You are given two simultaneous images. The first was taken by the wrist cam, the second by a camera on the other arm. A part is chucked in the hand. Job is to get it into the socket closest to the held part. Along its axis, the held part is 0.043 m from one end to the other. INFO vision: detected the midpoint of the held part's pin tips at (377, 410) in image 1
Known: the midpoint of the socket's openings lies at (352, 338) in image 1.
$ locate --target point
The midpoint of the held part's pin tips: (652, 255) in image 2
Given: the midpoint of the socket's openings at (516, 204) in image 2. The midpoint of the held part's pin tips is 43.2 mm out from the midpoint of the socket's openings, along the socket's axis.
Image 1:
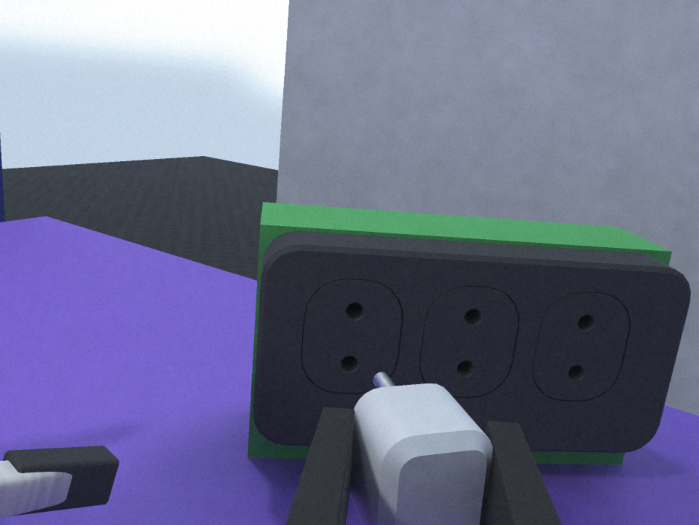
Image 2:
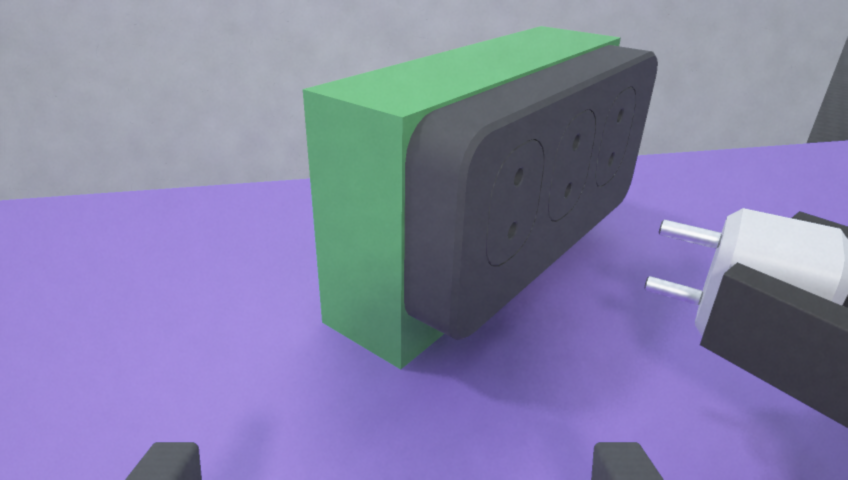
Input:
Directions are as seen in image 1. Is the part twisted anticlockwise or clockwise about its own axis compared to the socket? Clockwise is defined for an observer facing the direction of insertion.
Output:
Anticlockwise

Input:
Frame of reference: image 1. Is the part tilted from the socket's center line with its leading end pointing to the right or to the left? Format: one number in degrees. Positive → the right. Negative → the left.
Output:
-9
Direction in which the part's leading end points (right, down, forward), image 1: [-0.27, -0.28, 0.92]
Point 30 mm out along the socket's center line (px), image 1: (363, 378)
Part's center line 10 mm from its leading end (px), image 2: (690, 265)
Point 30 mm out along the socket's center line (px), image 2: (606, 235)

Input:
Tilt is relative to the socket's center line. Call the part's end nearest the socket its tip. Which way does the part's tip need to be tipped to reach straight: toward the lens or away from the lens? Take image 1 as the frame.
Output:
Away from the lens, by 3°.
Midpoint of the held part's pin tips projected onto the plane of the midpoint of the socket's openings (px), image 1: (359, 346)

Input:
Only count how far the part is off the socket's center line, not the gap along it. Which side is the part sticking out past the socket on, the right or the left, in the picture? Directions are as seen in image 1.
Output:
right

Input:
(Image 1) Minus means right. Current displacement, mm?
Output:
-1.5 mm

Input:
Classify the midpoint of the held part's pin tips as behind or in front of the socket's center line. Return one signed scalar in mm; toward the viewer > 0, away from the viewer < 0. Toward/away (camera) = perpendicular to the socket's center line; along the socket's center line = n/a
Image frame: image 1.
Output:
-3.5
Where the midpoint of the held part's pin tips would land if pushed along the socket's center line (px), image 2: (519, 209)
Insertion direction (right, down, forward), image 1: [-0.11, -0.28, 0.95]
